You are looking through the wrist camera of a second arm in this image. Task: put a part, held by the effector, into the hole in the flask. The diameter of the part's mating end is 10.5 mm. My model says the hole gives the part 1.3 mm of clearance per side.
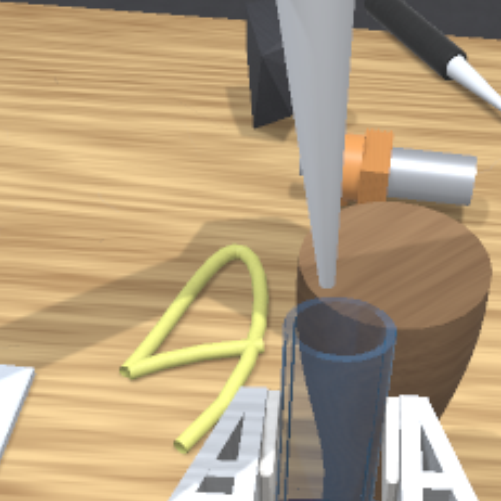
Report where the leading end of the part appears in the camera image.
(327, 283)

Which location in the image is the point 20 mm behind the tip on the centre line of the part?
(321, 152)

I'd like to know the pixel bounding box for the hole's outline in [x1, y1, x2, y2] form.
[293, 301, 387, 355]

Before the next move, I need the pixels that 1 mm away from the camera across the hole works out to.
4.1

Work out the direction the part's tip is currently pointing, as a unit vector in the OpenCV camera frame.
[0.03, 0.62, 0.78]

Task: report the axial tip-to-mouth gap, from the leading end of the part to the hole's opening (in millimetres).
5.7

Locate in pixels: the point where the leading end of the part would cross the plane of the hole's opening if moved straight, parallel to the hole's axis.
(324, 318)

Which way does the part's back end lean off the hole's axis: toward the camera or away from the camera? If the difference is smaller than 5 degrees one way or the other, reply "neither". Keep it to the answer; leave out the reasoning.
toward

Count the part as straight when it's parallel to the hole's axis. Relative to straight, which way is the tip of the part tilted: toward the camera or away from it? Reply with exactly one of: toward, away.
away

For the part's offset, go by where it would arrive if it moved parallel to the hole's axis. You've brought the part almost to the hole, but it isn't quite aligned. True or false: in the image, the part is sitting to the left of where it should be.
True

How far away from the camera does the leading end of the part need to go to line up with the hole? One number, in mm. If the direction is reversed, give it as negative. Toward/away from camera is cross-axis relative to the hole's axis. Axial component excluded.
-1.9

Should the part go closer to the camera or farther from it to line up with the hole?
Closer
